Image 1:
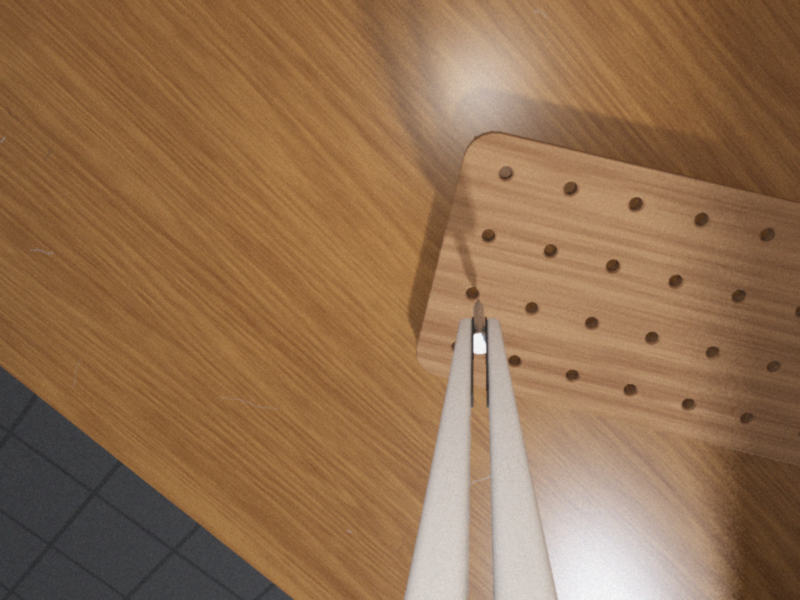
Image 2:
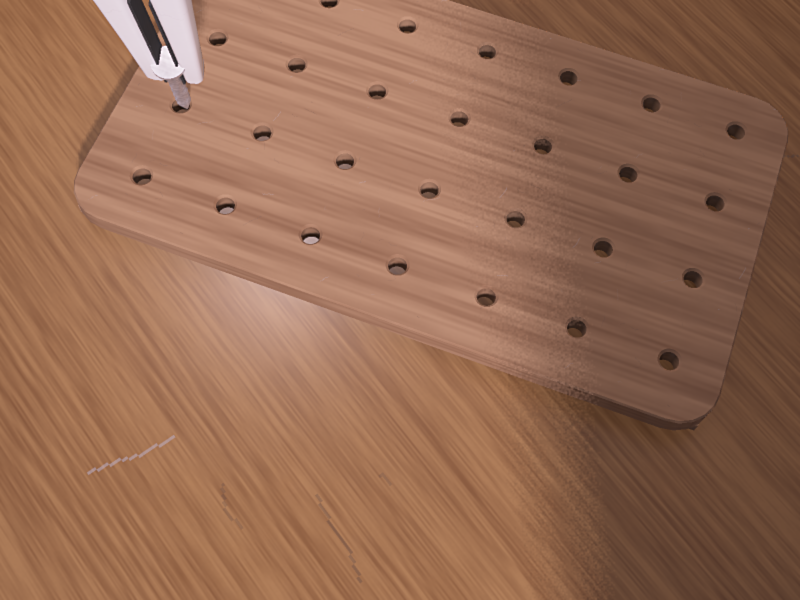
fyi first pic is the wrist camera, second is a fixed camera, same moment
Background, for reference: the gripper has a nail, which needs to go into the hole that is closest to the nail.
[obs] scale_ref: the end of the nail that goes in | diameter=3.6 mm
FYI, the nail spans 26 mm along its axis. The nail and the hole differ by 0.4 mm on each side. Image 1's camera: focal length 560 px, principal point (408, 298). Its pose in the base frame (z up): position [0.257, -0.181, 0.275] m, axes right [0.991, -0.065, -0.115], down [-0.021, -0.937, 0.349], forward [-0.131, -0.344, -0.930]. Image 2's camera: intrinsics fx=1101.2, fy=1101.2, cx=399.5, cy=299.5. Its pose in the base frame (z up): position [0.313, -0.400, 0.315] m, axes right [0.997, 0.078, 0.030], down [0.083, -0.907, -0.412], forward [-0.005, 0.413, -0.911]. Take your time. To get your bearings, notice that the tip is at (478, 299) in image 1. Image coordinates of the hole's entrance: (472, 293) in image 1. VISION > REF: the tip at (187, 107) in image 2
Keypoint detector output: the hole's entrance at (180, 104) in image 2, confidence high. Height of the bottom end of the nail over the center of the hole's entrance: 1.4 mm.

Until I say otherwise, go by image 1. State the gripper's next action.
Tilt the nail's back end 12 degrees toward the camera, pivoting on its tip. Shift the nail 0.002 m left and 0.002 m toward the camera. Then push it straight in.
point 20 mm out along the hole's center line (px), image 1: (471, 314)
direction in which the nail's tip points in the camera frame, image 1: [0.08, -0.53, 0.84]
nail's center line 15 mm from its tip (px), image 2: (176, 82)
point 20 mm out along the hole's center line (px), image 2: (167, 54)
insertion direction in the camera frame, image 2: [-0.03, 0.41, 0.91]
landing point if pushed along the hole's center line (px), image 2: (187, 111)
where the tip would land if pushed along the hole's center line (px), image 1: (478, 298)
